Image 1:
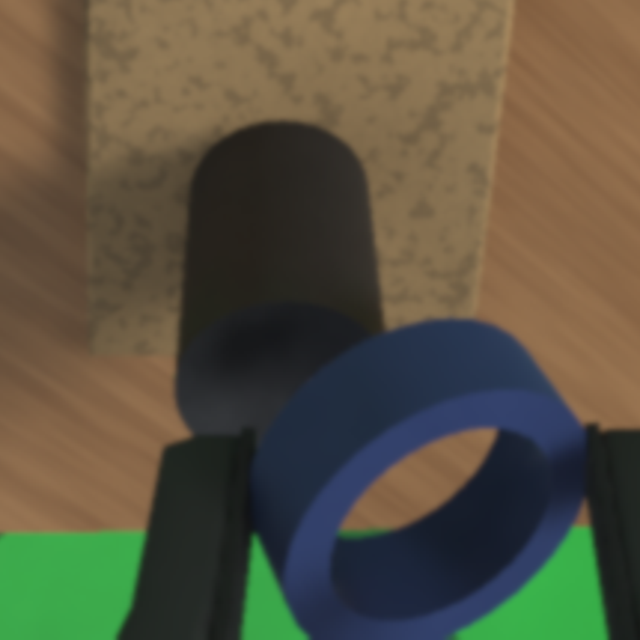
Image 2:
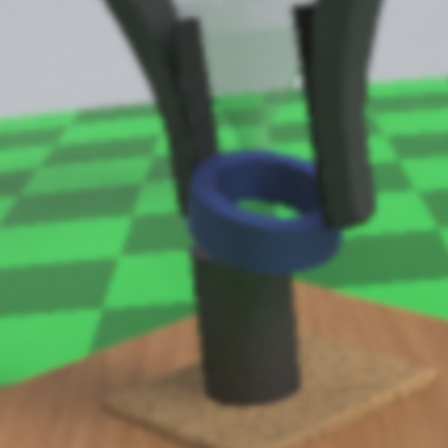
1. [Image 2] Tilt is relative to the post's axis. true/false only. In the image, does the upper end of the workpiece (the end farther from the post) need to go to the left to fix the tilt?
true
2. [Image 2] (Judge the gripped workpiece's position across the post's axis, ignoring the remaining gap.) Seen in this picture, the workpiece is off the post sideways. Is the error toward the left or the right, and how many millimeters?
Toward the right, 4.9 mm
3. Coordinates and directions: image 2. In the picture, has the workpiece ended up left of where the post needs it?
No
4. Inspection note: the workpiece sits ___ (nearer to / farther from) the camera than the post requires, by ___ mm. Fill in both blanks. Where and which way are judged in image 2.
Nearer to, 9.3 mm
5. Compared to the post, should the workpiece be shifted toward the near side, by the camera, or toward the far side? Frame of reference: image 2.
Toward the far side, 9.3 mm.
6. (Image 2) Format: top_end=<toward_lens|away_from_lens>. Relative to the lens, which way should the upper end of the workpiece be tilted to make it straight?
top_end=away_from_lens
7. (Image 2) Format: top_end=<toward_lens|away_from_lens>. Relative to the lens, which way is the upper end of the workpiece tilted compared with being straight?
top_end=toward_lens
